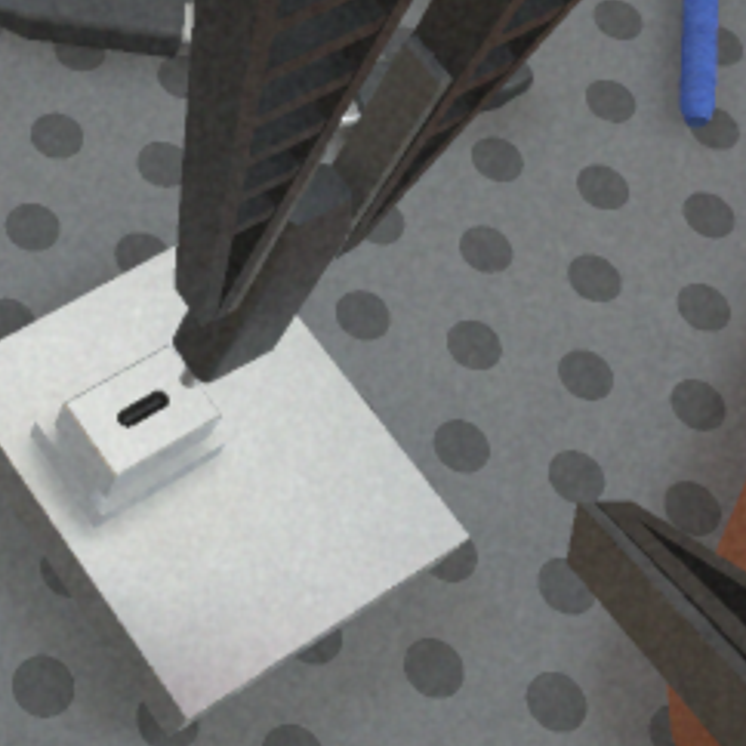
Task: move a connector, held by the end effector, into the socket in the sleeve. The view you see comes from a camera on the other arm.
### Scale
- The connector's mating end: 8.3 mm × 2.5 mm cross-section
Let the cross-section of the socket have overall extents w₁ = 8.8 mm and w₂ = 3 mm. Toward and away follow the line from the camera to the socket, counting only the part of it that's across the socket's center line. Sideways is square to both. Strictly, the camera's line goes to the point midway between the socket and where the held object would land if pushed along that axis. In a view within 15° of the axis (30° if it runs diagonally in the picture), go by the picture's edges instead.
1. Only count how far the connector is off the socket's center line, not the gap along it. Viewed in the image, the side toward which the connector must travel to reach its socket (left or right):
Left

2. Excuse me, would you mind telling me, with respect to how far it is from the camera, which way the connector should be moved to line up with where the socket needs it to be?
Farther from the camera

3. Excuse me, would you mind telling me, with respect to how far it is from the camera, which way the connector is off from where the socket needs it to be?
Too near the camera

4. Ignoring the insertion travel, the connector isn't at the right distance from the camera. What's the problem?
It's too close to the camera.
